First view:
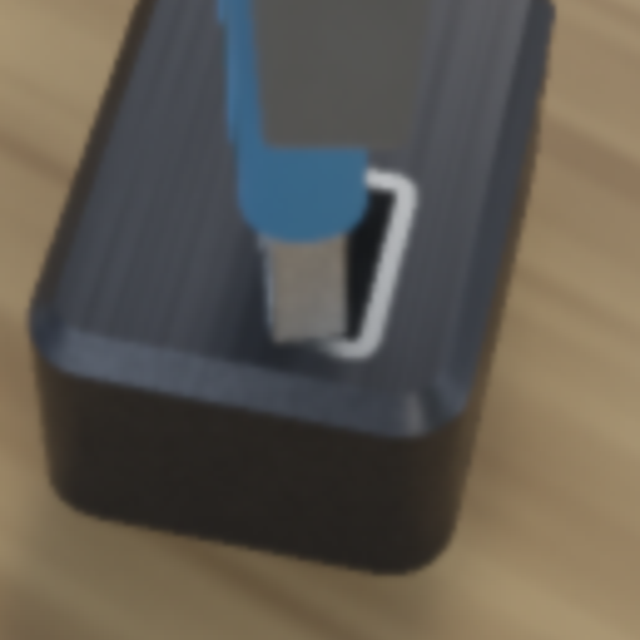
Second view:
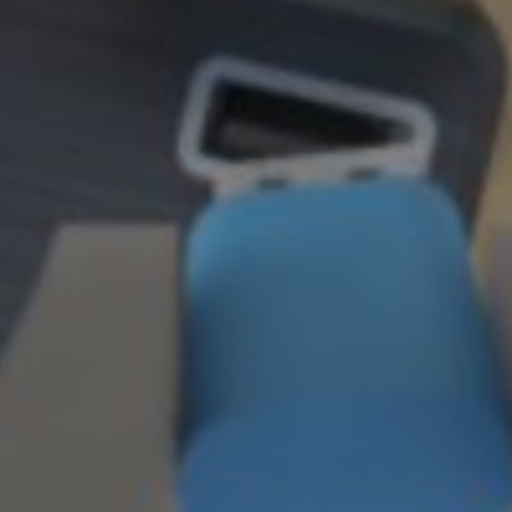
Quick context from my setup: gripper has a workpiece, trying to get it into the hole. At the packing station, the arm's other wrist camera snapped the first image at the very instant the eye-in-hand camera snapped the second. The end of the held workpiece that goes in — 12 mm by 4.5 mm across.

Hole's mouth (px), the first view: [343, 258]
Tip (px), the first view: [298, 263]
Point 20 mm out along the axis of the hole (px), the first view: [350, 66]
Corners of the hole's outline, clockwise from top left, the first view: [327, 177], [399, 191], [359, 343], [285, 329]
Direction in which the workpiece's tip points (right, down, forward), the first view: [-0.04, 0.61, 0.79]
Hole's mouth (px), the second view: [306, 139]
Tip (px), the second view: [321, 191]
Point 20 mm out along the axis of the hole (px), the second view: [320, 225]
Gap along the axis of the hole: 1 mm
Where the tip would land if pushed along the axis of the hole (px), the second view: [320, 188]
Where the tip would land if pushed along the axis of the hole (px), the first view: [298, 269]
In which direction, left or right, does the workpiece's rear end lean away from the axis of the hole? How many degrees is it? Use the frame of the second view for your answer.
1 degree left
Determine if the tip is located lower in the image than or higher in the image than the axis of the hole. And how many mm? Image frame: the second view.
3 mm lower
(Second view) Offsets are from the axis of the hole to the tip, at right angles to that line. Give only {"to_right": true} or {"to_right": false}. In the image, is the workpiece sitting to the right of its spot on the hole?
{"to_right": true}
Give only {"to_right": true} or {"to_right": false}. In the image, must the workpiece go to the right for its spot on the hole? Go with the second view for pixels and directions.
{"to_right": false}
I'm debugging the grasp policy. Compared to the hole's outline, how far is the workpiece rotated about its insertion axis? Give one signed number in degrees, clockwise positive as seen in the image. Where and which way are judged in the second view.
-20°
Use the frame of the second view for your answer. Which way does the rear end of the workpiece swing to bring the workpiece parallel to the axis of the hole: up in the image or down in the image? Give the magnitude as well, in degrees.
1 degree up
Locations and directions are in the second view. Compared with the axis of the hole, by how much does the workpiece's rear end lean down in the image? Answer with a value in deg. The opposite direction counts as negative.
+1
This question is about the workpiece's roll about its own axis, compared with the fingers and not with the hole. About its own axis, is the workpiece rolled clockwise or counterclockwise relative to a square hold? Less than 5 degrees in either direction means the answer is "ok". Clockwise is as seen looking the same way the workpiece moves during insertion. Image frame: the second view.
Counterclockwise
